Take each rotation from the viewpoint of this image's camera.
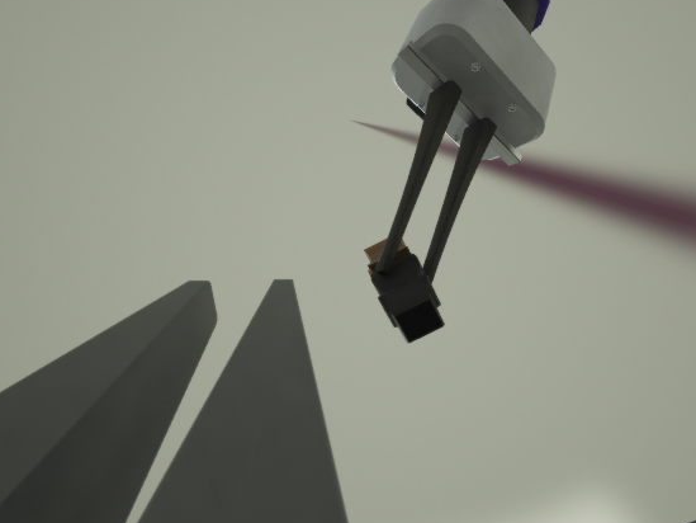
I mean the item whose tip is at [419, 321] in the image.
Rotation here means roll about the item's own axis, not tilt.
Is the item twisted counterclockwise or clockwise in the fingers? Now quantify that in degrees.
24° clockwise
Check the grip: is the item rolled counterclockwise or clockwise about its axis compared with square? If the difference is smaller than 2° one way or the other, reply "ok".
Clockwise
